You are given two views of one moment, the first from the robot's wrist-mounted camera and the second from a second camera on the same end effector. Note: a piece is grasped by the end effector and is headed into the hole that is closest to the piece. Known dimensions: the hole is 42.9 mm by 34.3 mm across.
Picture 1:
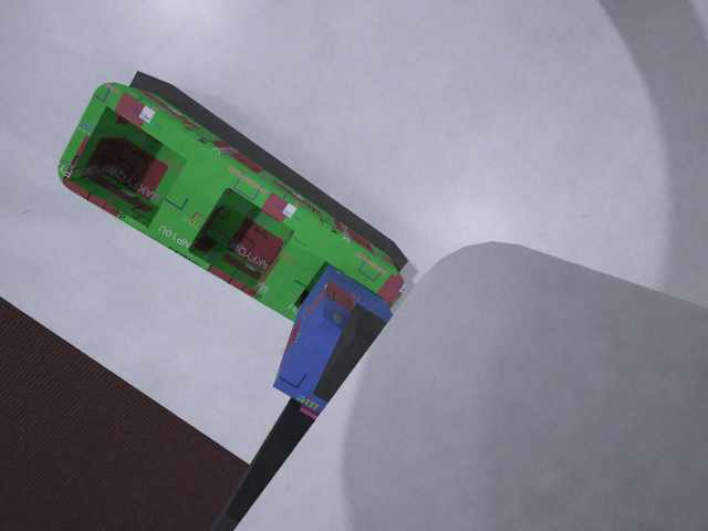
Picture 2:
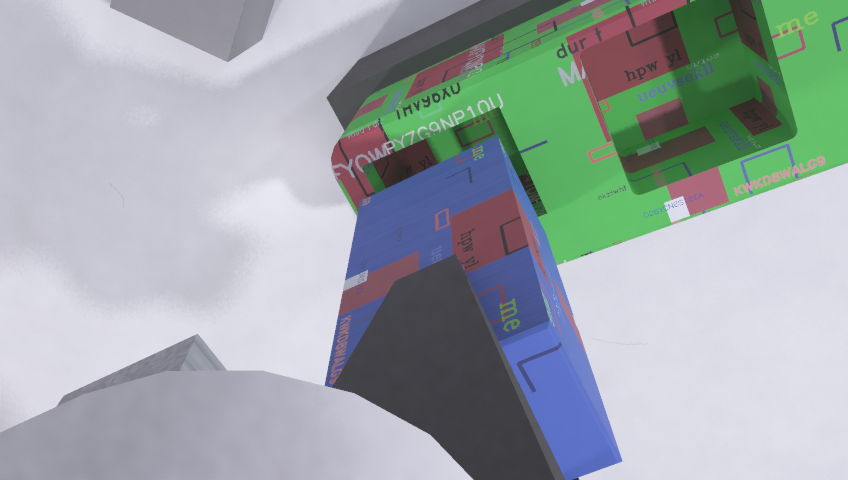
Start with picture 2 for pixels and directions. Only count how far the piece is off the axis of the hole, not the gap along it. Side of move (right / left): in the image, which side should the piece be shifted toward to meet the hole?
Left

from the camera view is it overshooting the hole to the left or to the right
to the right

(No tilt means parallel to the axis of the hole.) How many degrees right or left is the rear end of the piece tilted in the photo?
6.6° right.

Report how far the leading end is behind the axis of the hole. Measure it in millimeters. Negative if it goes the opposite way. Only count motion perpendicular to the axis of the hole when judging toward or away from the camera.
2.9

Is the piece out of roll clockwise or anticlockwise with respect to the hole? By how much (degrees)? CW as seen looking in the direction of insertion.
1.0 deg anticlockwise
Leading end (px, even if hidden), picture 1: (343, 305)
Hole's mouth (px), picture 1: (338, 301)
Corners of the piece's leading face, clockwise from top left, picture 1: (329, 265), (385, 302), (355, 343), (300, 308)
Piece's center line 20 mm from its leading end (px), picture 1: (343, 317)
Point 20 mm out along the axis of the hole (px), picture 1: (340, 316)
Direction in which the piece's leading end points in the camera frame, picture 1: [-0.04, -0.21, 0.98]
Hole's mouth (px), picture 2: (454, 190)
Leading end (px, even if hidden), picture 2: (454, 216)
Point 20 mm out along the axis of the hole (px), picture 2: (447, 220)
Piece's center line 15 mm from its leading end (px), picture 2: (456, 242)
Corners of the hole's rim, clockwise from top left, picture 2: (360, 166), (499, 106), (547, 213), (414, 263)
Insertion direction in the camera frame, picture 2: [0.12, -0.46, 0.88]
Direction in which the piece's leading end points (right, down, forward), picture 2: [0.00, -0.46, 0.89]
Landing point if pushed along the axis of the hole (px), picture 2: (457, 200)
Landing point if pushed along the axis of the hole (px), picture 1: (342, 298)
